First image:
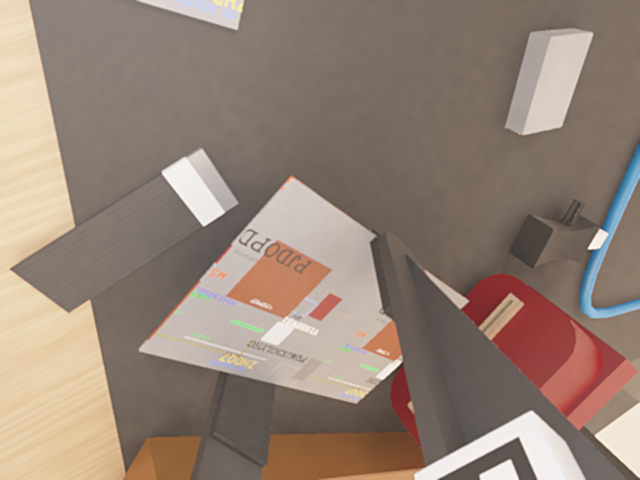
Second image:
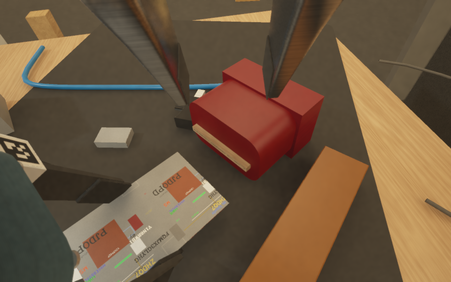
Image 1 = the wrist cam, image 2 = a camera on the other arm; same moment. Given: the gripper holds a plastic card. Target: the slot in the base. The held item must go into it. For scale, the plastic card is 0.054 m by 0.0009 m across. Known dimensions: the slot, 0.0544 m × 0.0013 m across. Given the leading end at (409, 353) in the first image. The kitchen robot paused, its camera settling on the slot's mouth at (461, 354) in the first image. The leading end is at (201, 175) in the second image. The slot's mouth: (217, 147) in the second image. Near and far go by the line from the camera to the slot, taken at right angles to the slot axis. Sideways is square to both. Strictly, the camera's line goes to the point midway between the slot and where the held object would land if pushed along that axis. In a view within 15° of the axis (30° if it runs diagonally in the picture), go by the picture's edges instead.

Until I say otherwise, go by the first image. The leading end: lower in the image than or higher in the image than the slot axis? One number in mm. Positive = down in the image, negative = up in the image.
+6.9

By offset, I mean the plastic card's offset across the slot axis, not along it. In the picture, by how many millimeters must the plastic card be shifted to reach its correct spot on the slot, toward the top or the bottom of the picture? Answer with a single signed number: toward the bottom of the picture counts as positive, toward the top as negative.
-6.9 mm

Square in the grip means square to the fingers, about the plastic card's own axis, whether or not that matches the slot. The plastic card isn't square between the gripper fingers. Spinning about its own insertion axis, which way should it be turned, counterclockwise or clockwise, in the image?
clockwise

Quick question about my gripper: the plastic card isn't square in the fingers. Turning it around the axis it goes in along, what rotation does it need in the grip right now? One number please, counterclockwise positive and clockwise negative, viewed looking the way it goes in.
-9°

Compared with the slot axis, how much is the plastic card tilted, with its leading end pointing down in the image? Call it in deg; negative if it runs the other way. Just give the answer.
0

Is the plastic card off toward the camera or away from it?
away

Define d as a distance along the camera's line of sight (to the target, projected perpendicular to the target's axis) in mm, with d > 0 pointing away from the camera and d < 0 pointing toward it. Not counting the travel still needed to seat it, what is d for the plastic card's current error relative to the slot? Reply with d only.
6.0

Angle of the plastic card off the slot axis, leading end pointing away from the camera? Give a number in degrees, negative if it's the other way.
0

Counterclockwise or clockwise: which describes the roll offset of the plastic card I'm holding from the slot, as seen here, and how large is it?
Clockwise, 6°.

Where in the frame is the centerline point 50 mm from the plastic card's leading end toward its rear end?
(316, 313)

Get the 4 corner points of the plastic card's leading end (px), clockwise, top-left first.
(358, 398), (464, 302), (466, 304), (359, 400)

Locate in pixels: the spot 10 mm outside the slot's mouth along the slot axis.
(449, 349)

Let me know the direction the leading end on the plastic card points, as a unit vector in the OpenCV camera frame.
[0.64, 0.38, 0.67]

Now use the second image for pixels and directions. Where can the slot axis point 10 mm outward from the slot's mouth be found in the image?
(207, 155)

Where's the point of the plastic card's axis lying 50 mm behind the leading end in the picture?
(138, 226)

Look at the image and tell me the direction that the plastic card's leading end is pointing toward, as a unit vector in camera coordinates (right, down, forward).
[0.72, -0.54, 0.44]

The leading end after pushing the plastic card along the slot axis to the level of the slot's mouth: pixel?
(225, 156)

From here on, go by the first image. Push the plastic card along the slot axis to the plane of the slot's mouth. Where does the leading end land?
(440, 366)
